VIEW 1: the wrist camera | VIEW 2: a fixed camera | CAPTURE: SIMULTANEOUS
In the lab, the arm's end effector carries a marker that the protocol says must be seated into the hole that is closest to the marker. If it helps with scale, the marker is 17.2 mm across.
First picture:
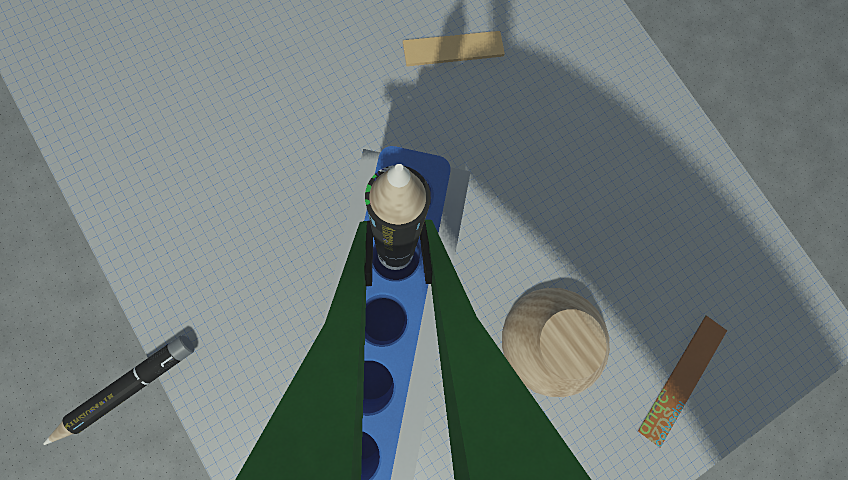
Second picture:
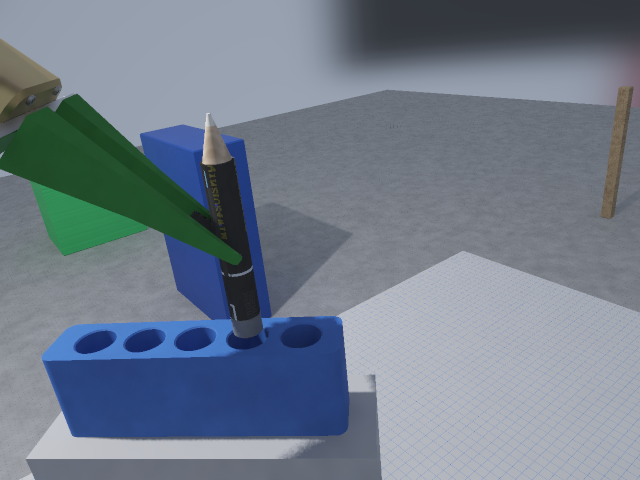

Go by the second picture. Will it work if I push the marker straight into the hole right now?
Yes. It's lined up and straight, so slide it straight in.
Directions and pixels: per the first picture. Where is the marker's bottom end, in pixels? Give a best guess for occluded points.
(395,252)
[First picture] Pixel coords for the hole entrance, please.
(395,255)
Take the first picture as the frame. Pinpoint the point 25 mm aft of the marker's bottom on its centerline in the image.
(395,243)
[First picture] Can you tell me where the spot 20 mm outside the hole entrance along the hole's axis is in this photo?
(396,249)
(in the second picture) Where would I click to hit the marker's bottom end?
(248,330)
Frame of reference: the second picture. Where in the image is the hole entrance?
(247,336)
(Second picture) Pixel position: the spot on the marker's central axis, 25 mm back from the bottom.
(241,293)
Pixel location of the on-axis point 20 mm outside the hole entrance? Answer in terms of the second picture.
(242,306)
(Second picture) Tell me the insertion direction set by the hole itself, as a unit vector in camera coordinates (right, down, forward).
[0.10, 0.91, 0.41]
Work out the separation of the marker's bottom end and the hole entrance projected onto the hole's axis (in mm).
3.6
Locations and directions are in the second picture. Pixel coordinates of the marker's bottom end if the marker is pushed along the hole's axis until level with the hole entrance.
(249,335)
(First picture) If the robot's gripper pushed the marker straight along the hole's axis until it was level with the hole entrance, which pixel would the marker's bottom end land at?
(395,253)
